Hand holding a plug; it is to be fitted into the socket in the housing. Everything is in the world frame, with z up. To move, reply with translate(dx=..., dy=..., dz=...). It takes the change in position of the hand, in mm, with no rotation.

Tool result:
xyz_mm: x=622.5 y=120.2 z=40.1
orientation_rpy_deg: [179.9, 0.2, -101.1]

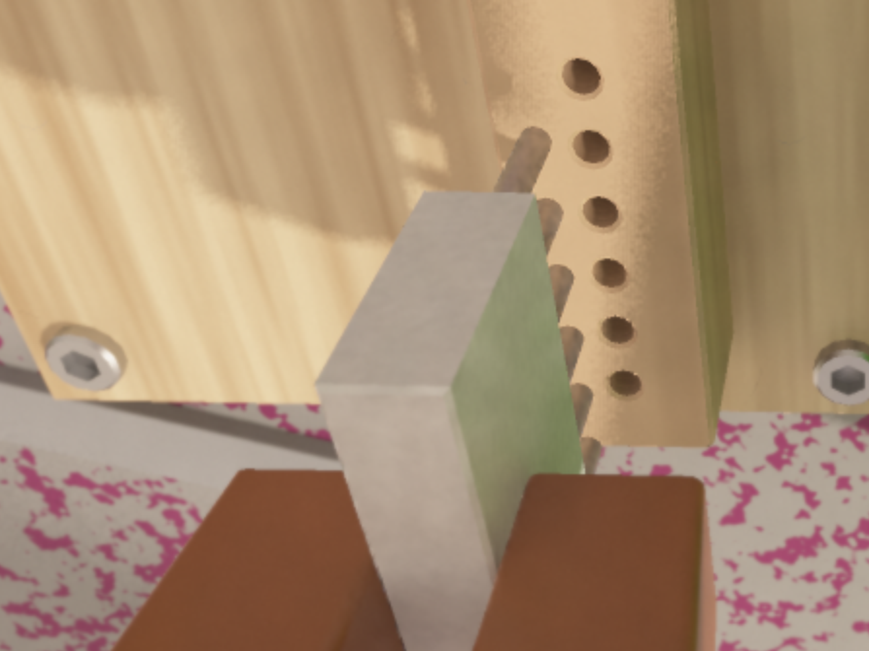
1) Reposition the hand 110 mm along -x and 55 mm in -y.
translate(dx=-110.0, dy=-55.0, dz=0.0)
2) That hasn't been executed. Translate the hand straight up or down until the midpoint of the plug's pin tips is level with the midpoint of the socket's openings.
translate(dx=0.0, dy=0.0, dz=-5.3)
